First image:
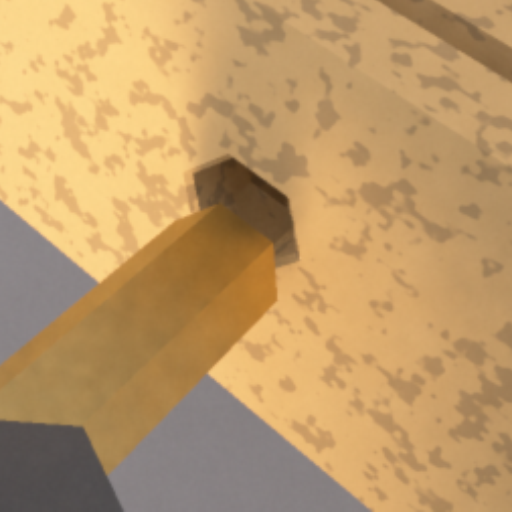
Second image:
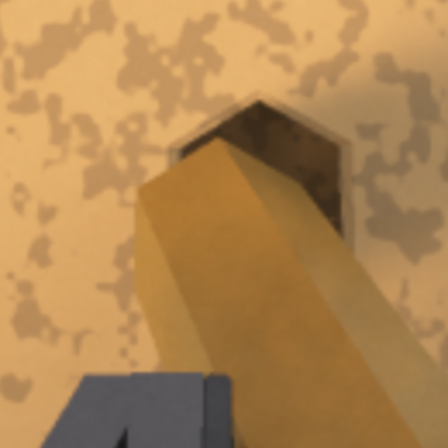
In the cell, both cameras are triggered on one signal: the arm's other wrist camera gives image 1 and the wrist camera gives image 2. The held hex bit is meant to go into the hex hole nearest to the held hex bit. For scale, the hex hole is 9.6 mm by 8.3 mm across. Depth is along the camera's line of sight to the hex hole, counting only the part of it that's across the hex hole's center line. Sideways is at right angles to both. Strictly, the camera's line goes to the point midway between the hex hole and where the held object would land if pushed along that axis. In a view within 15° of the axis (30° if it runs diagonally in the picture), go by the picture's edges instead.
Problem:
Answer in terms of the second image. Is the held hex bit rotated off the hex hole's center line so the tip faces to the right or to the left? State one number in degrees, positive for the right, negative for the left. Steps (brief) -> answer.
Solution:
Tip at (216, 232)
20 mm back along its center line: (283, 357)
If it were straight, that would be at (200, 350)
The difference has a component of 82.8 px to the right
At about 25.06 px/mm, that's 82.8 / 25.06 = 3.3 mm
Its rear end leans asin(3.3 / 20) = 9° that way, so its tip points to the left
Answer: -9

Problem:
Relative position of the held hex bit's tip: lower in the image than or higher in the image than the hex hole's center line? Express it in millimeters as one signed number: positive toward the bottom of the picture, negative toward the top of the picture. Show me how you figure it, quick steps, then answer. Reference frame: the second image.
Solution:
Tip at (216, 232), hex hole at (260, 199)
Gap along the axis ≈ 2.1 mm
Pushed straight in, it lands at (217, 222)
Its miss has a component of 23.2 px toward the bottom of the picture
Scale that way ≈ 20.75 px/mm
Offset = 23.2 / 20.75 = 1.1 mm
Answer: 1.1

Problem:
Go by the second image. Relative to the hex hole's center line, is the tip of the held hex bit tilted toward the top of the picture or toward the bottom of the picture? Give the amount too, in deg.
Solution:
1° up

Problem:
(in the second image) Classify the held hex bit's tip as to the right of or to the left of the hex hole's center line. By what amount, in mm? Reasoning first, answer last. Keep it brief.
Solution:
Tip at (216, 232), hex hole at (260, 199)
Gap along the axis ≈ 2.1 mm
Pushed straight in, it lands at (217, 222)
Its miss has a component of 43.0 px to the left
Scale that way ≈ 20.06 px/mm
Offset = 43.0 / 20.06 = 2.1 mm
Answer: 2.1 mm left
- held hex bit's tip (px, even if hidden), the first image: (228, 256)
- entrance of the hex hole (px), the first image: (240, 215)
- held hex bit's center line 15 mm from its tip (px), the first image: (124, 352)
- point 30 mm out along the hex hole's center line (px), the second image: (252, 380)
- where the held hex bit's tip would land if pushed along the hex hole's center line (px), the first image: (243, 241)
